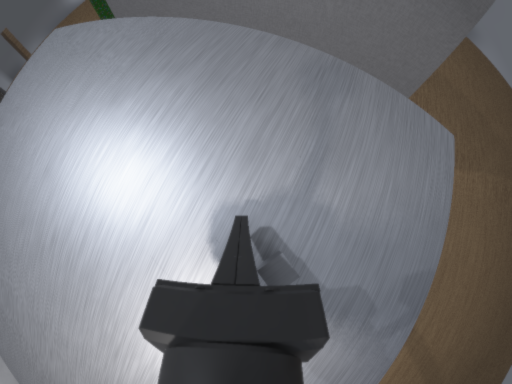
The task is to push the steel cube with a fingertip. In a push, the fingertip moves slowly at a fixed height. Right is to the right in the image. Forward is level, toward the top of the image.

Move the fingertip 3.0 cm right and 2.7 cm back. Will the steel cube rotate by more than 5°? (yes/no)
yes

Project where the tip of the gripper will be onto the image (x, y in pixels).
(280, 257)
